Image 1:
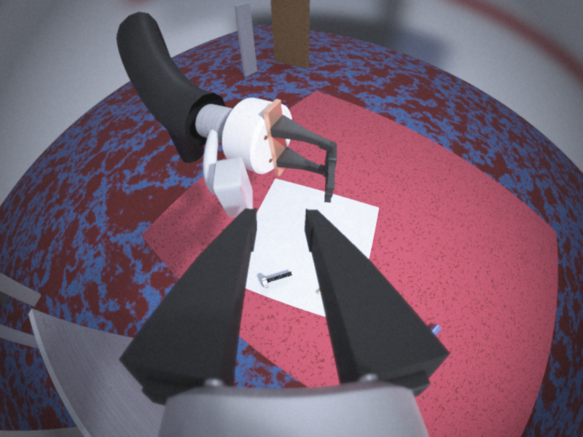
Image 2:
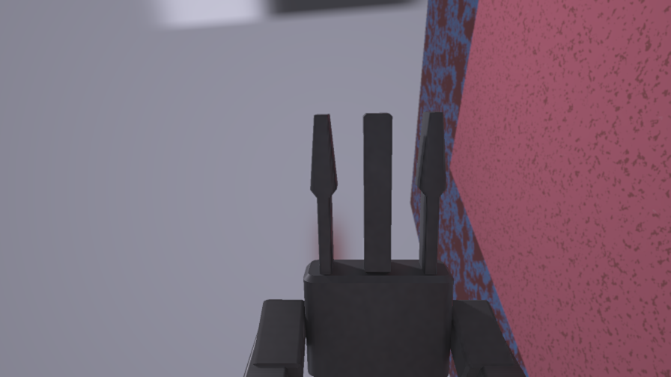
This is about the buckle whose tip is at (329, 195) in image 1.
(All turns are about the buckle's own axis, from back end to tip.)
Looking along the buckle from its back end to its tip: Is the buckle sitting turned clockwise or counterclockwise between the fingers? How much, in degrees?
4° counterclockwise
